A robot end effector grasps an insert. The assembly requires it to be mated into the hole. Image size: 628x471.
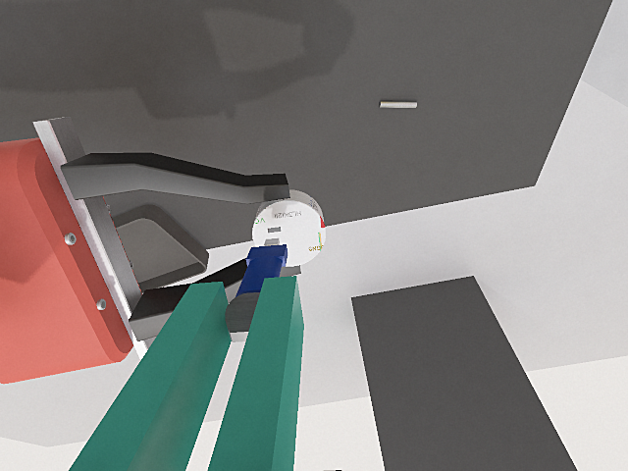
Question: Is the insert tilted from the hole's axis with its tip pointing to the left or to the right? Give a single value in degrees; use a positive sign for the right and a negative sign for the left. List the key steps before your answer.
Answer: Tip at (272, 240)
50 mm back along its center line: (249, 316)
If it were straight, that would be at (262, 317)
The difference has a component of 13.3 px to the left
At about 3.39 px/mm, that's 13.3 / 3.39 = 3.9 mm
Its back end leans asin(3.9 / 50) = 4° that way, so its tip points to the right
Answer: 4

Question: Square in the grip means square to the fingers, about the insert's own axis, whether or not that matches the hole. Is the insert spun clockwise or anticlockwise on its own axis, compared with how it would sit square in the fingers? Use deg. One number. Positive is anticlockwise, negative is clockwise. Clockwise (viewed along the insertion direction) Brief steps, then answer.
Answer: Across its tip, its midline runs from (266, 241) to (279, 240)
Square in the fingers, that would run from (266, 241) to (279, 240)
So it's rolled about 0°
Answer: 0

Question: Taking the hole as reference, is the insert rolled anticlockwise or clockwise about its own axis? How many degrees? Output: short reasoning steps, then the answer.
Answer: Across its tip, its midline runs from (266, 241) to (279, 240)
Matched to the hole, that would run from (266, 241) to (279, 240)
So it's rolled about 0°
Answer: 0 degrees

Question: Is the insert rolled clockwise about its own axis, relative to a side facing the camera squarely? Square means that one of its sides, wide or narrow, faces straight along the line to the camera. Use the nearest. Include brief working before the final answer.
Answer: Across its tip, its midline runs from (266, 241) to (279, 240)
Square to the camera, that would run from (266, 238) to (279, 242)
So it's rolled about 24° anticlockwise
Answer: No

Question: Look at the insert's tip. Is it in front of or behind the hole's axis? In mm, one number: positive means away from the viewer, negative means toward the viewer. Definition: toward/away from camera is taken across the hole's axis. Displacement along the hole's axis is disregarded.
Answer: 0.1
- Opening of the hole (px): (274, 229)
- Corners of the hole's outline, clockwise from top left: (267, 228), (280, 226), (281, 231), (268, 233)
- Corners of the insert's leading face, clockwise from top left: (265, 239), (279, 237), (279, 242), (266, 243)
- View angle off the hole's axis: 26 degrees
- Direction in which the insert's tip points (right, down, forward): [0.02, -0.40, 0.92]
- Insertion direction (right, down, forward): [-0.06, -0.41, 0.91]
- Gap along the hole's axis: 10.9 mm
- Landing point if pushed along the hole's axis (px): (274, 230)
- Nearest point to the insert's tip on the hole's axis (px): (272, 240)
